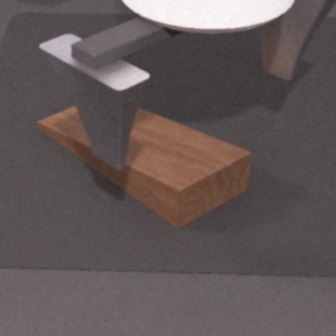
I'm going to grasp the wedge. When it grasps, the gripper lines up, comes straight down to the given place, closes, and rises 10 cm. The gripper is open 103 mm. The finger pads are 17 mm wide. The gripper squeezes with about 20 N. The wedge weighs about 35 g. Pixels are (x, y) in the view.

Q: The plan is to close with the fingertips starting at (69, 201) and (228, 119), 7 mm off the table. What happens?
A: It's held firmly, and lifts cleanly.
